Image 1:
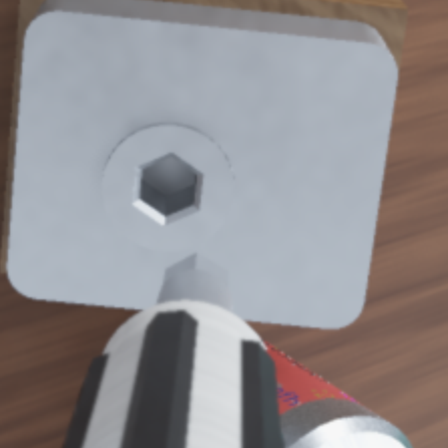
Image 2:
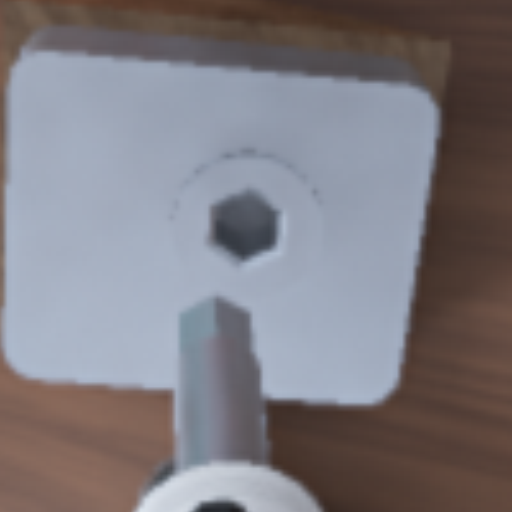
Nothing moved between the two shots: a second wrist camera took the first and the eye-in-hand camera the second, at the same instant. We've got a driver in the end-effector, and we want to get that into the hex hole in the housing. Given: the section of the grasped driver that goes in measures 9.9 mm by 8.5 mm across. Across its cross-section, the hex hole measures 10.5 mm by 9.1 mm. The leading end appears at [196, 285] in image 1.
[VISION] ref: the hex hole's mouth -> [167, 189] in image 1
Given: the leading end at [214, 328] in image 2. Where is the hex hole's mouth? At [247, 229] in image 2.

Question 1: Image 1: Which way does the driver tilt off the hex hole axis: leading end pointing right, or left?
Right
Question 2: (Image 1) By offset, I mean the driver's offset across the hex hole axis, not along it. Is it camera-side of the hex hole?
No.
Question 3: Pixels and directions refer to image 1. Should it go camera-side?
Yes.
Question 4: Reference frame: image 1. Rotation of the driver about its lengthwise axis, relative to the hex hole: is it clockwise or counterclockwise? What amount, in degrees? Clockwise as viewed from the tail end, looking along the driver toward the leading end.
Counterclockwise, 6°
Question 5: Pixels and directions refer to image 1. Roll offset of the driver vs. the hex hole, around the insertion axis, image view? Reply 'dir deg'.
ccw 6
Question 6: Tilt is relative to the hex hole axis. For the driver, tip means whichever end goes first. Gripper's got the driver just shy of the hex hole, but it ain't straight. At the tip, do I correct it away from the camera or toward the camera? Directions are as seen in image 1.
Toward
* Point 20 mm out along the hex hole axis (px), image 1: [165, 231]
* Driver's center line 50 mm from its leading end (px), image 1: [182, 415]
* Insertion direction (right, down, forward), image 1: [0.03, -0.27, 0.96]
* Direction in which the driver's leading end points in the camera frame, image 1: [0.05, -0.15, 0.99]
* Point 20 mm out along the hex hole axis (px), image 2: [250, 280]
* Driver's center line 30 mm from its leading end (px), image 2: [223, 474]
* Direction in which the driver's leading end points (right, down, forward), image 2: [-0.05, -0.58, 0.81]
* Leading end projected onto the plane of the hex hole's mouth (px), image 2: [214, 222]
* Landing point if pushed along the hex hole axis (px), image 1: [196, 195]
